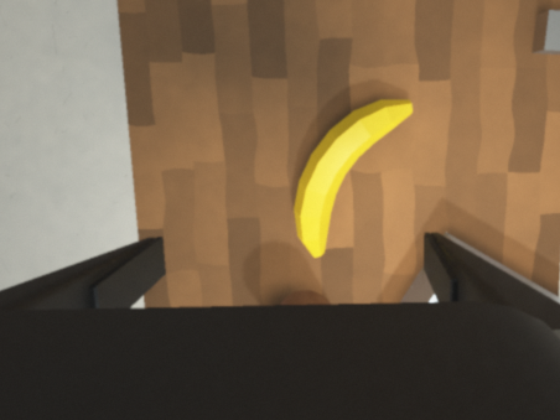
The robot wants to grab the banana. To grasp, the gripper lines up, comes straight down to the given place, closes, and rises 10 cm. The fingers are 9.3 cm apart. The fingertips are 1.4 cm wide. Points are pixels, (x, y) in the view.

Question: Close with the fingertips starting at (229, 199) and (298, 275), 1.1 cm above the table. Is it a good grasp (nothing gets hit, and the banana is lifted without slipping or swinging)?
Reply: No.
